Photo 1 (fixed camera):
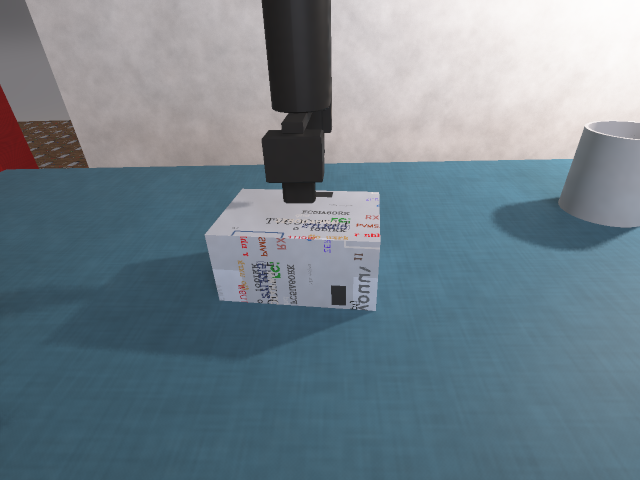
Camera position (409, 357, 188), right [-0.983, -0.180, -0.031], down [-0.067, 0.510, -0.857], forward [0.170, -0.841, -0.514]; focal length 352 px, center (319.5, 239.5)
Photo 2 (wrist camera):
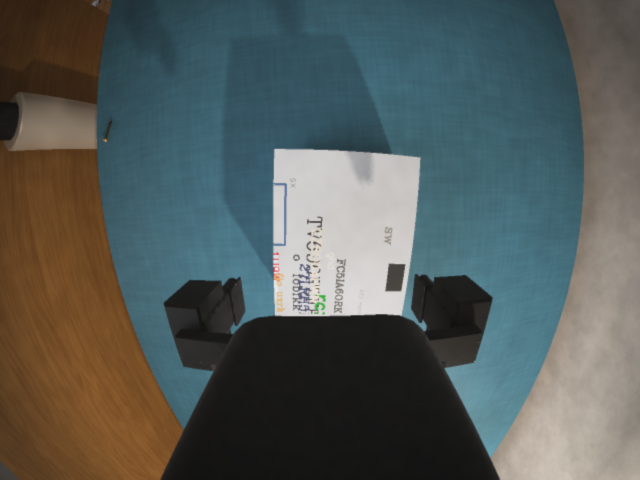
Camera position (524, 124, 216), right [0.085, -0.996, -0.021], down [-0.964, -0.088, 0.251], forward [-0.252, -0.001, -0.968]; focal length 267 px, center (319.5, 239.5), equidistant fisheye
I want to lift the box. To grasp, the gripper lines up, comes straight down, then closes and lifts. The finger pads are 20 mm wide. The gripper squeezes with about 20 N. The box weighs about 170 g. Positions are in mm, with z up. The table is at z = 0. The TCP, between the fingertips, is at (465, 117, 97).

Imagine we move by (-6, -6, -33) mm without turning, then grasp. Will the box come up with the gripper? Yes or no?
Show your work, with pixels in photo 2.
Open fingertips: (266, 281) and (404, 278)
Their height above the table: 64 mm
Way in: clear.
Between the pads: nothing. They close 2 mm short of it.
Answer: No

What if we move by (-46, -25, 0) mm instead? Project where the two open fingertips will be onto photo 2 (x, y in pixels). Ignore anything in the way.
(288, 367) and (432, 359)

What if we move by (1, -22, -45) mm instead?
(294, 266) and (422, 263)

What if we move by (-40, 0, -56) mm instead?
(265, 308) and (379, 307)

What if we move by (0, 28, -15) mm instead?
(205, 276) and (355, 276)

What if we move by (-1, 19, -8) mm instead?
(214, 285) and (373, 285)

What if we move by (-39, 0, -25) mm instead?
(255, 330) and (388, 329)

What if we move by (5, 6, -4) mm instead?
(234, 281) and (401, 278)

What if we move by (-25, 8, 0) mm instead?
(230, 331) and (388, 331)
